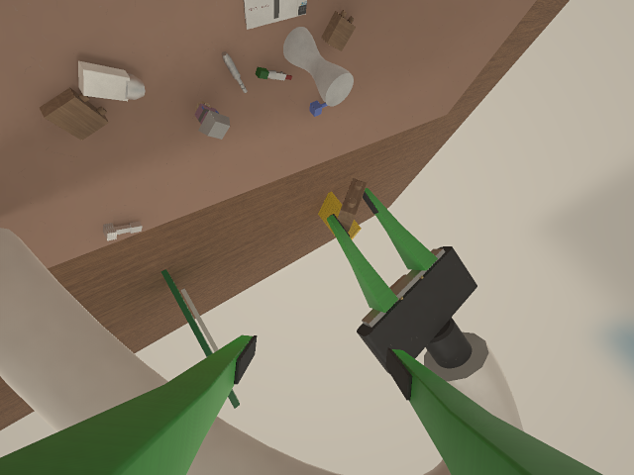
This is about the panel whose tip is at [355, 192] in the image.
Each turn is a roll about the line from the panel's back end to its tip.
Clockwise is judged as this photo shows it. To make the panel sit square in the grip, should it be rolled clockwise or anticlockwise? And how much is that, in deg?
clockwise, 28°
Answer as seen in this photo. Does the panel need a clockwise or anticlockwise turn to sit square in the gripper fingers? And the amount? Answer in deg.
clockwise, 28°
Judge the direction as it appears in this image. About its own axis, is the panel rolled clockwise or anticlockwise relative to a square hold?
anticlockwise
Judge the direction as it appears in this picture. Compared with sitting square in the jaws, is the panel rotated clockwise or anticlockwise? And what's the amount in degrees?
anticlockwise, 28°
